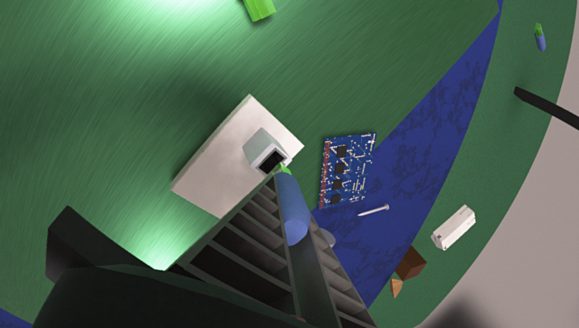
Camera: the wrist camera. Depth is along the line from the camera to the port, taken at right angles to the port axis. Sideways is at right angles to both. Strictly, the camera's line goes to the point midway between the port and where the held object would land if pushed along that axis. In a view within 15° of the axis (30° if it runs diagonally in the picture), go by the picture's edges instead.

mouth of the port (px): [271, 162]
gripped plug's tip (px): [276, 174]
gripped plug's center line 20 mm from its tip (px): [281, 193]
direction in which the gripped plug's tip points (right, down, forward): [-0.15, -0.39, 0.91]
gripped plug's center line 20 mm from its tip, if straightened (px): [291, 198]
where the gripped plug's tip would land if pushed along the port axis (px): [270, 164]
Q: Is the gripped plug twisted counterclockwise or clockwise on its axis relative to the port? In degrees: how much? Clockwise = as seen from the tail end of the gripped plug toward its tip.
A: 1.7° counterclockwise
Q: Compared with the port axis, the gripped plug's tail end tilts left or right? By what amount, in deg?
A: 6.6° left
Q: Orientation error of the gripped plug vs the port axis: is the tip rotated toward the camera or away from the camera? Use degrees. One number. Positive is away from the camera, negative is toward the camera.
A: 13.3
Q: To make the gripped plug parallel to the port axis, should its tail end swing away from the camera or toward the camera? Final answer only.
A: away
